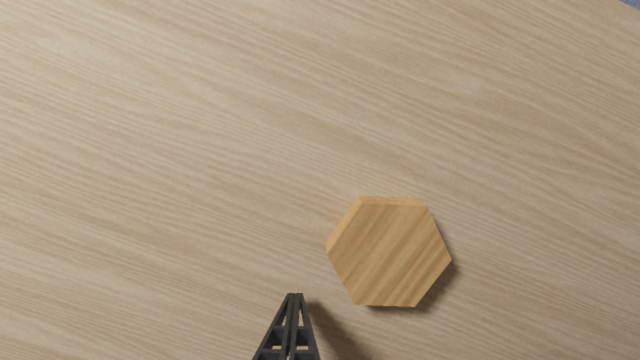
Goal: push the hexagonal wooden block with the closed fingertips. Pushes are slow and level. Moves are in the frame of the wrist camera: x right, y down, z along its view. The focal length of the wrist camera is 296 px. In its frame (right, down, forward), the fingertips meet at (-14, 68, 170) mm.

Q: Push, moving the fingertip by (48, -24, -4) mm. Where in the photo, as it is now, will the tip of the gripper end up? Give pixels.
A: (379, 258)

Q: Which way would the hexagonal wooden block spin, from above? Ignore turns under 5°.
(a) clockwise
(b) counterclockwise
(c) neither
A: c
